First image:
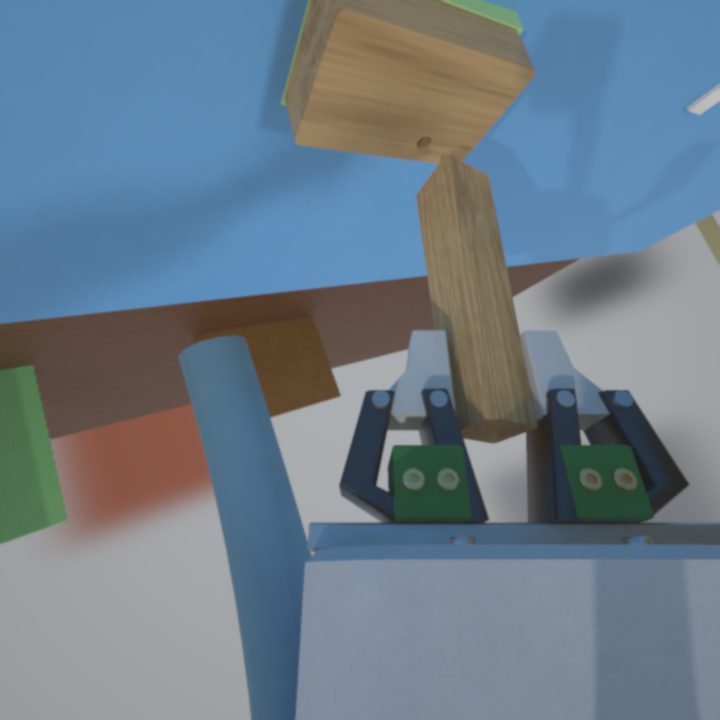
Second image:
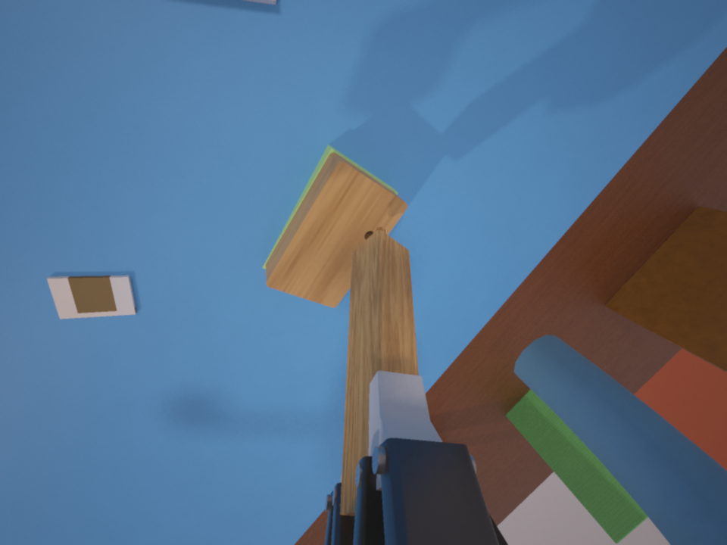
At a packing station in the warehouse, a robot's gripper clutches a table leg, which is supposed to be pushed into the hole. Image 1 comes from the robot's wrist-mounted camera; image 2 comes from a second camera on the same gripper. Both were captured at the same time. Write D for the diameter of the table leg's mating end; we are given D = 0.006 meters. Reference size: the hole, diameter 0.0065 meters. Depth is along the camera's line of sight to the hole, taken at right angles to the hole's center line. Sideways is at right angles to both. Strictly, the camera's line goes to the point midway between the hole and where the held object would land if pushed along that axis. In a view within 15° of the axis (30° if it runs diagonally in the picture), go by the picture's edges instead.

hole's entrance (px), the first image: [423, 142]
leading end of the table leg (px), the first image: [446, 159]
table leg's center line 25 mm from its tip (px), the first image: [453, 198]
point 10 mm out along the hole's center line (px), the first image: [430, 162]
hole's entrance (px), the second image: [369, 235]
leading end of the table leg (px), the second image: [380, 230]
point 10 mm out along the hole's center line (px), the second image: [375, 244]
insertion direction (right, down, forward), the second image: [-0.31, -0.54, 0.79]
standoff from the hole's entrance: 8.9 mm
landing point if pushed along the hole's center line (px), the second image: [374, 223]
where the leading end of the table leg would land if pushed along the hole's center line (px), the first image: [440, 141]
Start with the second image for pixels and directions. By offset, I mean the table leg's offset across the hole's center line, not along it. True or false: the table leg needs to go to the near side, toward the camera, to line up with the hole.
False
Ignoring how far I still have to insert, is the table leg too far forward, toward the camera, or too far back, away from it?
It's too far forward.
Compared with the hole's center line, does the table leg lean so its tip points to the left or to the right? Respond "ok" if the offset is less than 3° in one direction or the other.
right
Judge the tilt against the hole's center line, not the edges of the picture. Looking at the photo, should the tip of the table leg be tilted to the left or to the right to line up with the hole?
To the left.
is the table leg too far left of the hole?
no
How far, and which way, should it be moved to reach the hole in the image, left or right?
6.5 mm left
